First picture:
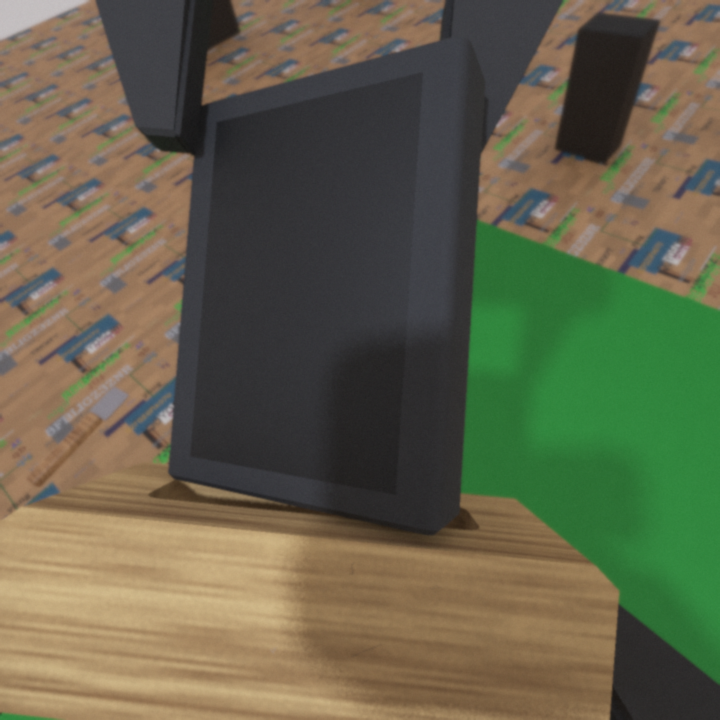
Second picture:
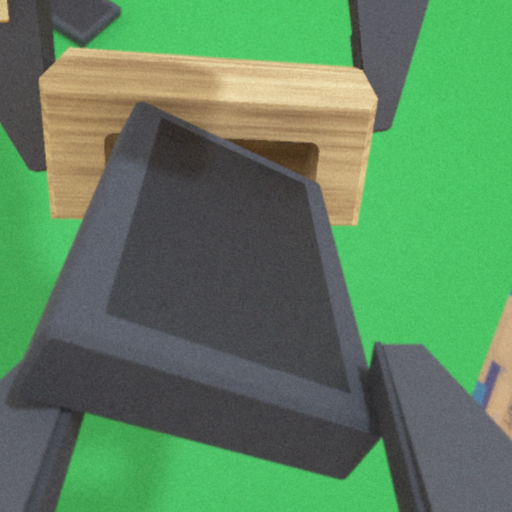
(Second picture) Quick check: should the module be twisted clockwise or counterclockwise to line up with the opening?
counterclockwise
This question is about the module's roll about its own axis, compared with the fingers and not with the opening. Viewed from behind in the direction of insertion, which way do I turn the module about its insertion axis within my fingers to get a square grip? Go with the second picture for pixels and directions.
Anticlockwise
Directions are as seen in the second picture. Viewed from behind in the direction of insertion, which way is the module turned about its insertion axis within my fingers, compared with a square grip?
Clockwise
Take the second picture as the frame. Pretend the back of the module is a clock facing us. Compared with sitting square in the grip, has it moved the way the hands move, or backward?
It has moved the way the hands move, 26°.
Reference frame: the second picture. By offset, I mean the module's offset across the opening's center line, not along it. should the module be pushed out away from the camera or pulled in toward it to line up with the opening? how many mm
pushed out away from the camera, 0.8 mm
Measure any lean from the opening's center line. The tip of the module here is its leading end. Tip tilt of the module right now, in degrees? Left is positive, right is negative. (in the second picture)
+2°
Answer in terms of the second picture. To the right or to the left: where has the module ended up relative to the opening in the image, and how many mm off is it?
To the right, 2.6 mm
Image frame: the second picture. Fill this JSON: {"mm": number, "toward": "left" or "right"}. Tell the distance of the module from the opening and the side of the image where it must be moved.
{"mm": 2.6, "toward": "left"}
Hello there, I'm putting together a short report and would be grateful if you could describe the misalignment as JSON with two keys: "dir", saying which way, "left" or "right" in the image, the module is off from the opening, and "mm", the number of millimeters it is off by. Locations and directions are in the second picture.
{"dir": "right", "mm": 2.6}
